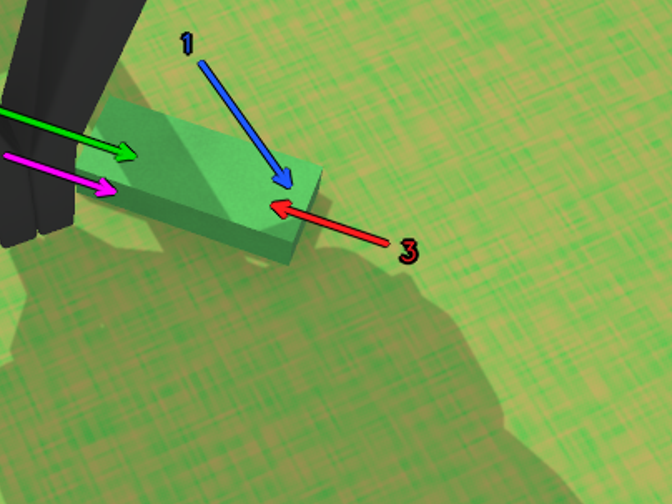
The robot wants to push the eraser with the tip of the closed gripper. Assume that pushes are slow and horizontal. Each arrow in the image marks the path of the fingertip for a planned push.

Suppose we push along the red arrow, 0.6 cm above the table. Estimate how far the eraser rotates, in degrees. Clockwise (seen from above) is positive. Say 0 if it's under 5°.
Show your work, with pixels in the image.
The push goes from [386, 243] to [273, 205].
In the image, it goes mostly left.
The center of mass is at [198, 179].
The push's line passes through the center of mass.
Pushing left, through the center of mass, slides it with almost no turn.
Answer: 0
